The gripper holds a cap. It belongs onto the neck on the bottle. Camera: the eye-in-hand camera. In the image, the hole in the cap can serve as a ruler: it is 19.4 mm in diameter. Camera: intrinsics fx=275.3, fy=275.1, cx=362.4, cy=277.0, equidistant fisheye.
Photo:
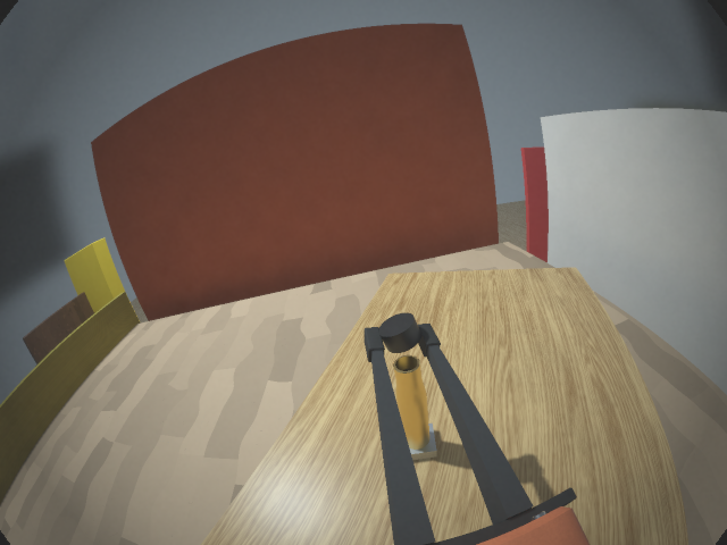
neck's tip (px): (406, 363)
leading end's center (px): (404, 340)
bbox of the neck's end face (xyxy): [393, 354, 420, 372]
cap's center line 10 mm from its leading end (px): (397, 328)
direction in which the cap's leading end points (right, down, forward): [0.44, 0.85, 0.30]
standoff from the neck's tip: 23 mm
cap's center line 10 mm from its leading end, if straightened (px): (402, 327)
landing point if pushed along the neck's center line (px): (408, 368)
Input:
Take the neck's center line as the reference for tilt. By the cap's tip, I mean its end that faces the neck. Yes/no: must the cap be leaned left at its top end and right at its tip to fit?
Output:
no
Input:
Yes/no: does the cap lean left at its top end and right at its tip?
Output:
yes
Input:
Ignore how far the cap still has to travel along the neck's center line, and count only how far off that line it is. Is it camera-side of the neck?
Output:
Yes.
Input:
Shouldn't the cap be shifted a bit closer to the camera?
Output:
No
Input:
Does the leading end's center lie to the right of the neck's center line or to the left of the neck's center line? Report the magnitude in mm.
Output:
1 mm right
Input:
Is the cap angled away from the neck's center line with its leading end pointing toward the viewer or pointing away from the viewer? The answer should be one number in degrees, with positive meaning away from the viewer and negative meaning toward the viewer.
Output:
-3.2
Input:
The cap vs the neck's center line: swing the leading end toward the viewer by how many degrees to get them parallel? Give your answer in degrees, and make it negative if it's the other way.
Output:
-3.2
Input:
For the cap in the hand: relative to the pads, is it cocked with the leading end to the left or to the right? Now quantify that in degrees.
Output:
26.0° right
